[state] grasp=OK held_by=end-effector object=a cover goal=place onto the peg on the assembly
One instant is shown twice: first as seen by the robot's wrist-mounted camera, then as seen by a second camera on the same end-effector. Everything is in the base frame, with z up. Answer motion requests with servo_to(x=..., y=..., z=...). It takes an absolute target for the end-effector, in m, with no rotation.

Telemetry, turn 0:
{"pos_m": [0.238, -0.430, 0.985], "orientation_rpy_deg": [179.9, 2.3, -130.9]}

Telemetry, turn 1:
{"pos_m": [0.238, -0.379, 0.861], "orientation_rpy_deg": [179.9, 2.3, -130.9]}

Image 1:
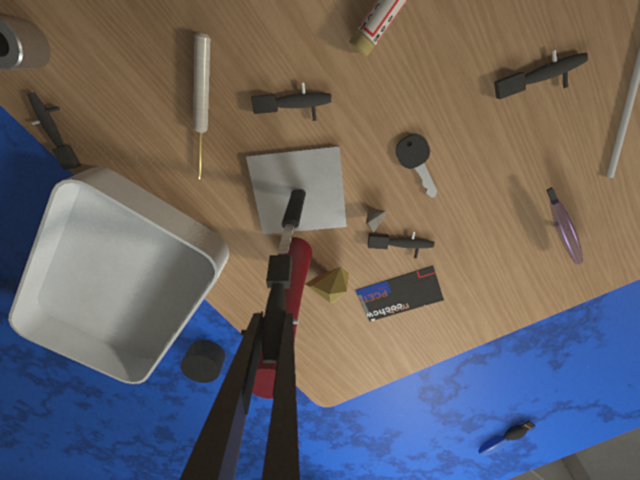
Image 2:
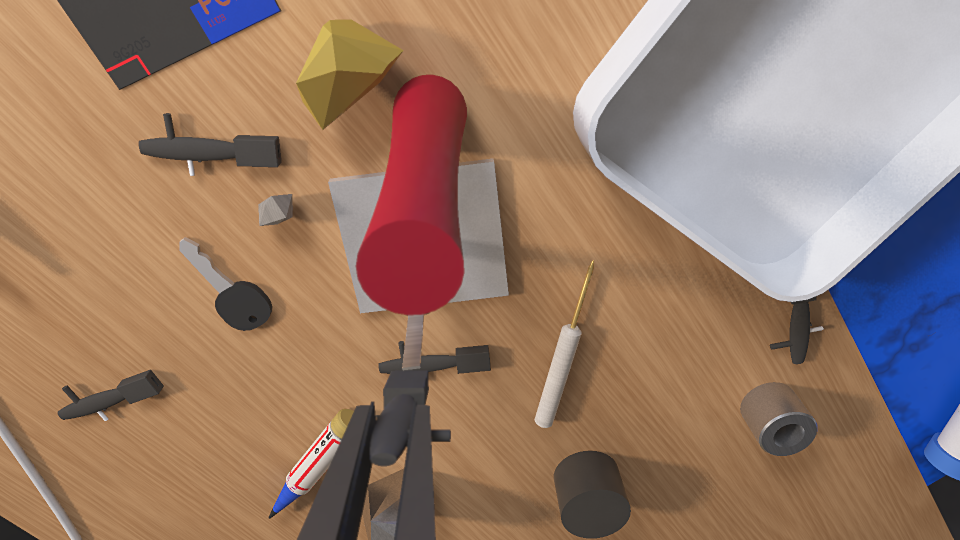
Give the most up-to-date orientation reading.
[179.9, 2.3, -130.9]
